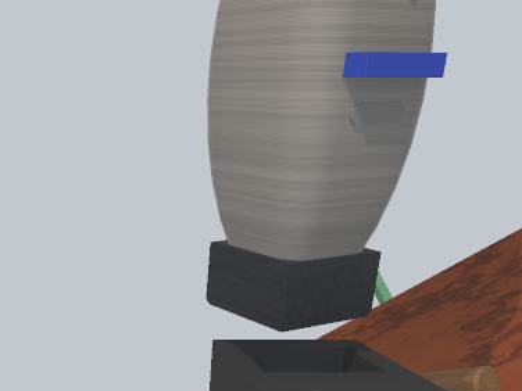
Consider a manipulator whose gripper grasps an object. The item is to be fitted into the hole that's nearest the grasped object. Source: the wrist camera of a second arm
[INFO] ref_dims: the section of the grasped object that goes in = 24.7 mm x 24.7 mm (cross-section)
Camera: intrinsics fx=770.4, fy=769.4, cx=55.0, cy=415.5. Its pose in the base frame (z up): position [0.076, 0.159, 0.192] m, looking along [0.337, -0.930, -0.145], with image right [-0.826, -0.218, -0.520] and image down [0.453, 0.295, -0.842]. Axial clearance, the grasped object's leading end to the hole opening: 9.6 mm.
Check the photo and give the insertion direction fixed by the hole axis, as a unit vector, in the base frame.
[0.53, 0.00, -0.85]
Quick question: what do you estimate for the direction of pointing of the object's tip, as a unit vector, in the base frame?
[0.55, -0.11, -0.83]
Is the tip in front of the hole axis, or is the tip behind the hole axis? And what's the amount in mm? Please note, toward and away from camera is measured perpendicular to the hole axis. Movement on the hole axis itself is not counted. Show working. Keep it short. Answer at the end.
Tip at (285, 310), hole at (308, 357)
Gap along the axis ≈ 9.6 mm
Pushed straight in, it lands at (281, 352)
Its miss has a component of 2.7 px away from the viewer
Scale that way ≈ 0.98 px/mm
Offset = 2.7 / 0.98 = 2.8 mm
Answer: 2.8 mm behind
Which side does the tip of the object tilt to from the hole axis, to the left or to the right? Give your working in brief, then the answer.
Tip at (285, 310)
50 mm back along its center line: (315, 60)
If it were straight, that would be at (308, 62)
The difference has a component of 7.9 px to the right
At about 5.32 px/mm, that's 7.9 / 5.32 = 1.5 mm
Its back end leans asin(1.5 / 50) = 2° that way, so its tip points to the left
Answer: Left
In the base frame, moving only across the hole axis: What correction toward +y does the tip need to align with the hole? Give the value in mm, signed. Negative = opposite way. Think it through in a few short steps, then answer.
Move to the right ≈ 5.8 mm, along [-0.84, 0.09, -0.53]
Move away from the viewer ≈ -2.8 mm, along [-0.07, -1.00, -0.05]
y: 5.8 × 0.09 + -2.8 × -1.0 = 3.3 mm
Answer: 3.3
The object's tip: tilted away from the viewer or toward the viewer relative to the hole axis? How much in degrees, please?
6° away
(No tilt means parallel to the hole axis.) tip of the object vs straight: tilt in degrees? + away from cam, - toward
+6°
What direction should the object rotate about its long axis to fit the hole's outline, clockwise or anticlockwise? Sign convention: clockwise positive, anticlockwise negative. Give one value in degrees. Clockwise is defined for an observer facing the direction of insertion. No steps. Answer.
27
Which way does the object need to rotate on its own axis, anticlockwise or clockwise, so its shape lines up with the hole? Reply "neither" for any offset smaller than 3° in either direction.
Clockwise
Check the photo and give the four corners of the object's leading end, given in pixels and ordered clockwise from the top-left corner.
(209, 304), (289, 291), (365, 316), (281, 332)
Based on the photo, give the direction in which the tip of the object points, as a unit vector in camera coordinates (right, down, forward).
[0.00, 0.91, 0.41]
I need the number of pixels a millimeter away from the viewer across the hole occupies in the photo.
1.0
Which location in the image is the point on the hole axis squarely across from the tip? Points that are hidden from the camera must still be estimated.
(313, 313)
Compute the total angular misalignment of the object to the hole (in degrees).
6
